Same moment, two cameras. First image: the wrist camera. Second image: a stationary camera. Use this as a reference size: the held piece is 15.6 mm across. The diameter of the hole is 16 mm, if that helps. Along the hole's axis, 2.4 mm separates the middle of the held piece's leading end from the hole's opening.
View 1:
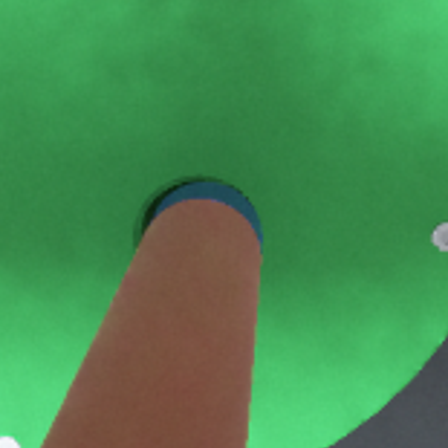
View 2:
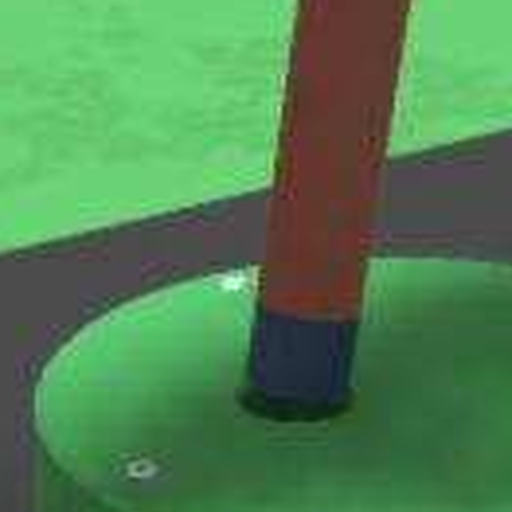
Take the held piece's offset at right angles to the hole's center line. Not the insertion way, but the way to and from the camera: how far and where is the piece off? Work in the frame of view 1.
0.9 mm too close to the camera
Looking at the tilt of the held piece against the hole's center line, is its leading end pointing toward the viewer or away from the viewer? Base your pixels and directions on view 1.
away
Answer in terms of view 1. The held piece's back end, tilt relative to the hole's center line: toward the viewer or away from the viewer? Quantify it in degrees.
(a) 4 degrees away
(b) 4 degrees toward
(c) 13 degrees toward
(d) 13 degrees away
b
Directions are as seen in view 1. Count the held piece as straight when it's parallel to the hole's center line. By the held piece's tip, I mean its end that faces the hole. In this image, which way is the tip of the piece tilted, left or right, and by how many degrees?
Right, 5 degrees
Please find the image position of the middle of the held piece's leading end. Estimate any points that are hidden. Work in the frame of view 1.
(206, 235)
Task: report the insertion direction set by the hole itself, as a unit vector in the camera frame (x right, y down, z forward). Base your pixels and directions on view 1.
[0.00, -0.03, 1.00]
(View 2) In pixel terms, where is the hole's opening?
(295, 397)
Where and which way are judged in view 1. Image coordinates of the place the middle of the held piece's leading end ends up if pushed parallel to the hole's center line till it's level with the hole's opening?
(205, 230)
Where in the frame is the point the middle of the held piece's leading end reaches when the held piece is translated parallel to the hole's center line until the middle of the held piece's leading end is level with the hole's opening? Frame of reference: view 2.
(295, 401)
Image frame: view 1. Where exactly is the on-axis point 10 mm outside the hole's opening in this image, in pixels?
(198, 258)
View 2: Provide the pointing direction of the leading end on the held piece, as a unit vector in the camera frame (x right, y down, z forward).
[-0.11, 0.87, 0.49]
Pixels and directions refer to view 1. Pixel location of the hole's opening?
(197, 237)
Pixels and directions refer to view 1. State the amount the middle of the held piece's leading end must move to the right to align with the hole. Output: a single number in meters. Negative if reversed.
-0.0013
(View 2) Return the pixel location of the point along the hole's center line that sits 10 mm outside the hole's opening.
(297, 334)
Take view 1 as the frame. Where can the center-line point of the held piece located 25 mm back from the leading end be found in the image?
(194, 279)
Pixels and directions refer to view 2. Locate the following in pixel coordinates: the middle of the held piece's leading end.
(296, 386)
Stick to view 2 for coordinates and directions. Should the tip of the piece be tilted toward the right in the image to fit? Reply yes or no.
yes
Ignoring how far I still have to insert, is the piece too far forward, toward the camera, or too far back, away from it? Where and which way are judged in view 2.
It's too far forward.
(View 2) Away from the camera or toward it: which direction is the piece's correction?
Away from the camera.
